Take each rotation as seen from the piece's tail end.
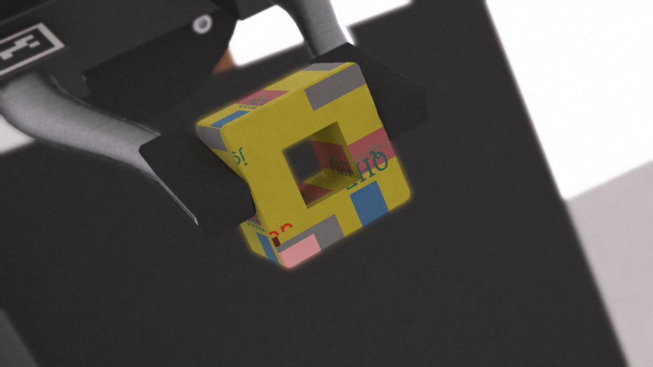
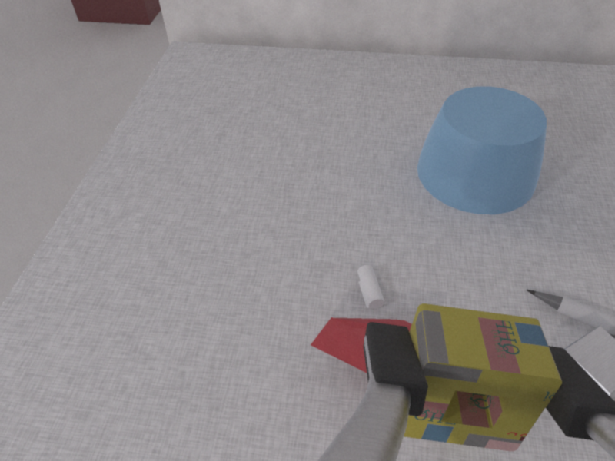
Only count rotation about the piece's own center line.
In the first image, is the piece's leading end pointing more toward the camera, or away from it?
Toward
